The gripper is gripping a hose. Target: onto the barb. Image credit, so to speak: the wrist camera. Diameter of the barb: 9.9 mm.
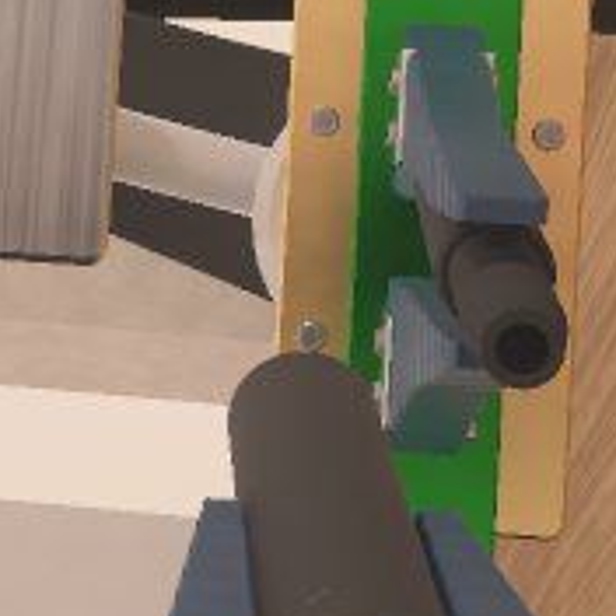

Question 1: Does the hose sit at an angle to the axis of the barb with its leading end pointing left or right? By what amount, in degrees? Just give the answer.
Left, 5 degrees
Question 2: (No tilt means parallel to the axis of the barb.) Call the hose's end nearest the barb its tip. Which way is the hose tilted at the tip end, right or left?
Left
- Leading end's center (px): (302, 421)
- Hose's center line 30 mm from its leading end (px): (335, 574)
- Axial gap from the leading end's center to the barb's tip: 1.18 cm
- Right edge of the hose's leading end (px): (376, 410)
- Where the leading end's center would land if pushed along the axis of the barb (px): (303, 383)
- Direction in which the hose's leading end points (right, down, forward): [0.06, -0.19, 0.98]
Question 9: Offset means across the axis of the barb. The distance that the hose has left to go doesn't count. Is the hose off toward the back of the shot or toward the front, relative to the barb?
Toward the back
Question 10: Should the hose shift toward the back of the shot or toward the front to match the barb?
Toward the front
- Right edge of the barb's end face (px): (565, 344)
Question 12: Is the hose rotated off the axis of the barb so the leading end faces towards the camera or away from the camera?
Towards
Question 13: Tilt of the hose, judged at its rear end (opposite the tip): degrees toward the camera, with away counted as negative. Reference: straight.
-5°
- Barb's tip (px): (522, 349)
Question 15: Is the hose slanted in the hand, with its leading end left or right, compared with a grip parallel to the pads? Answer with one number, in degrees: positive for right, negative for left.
0
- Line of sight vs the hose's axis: 22 degrees
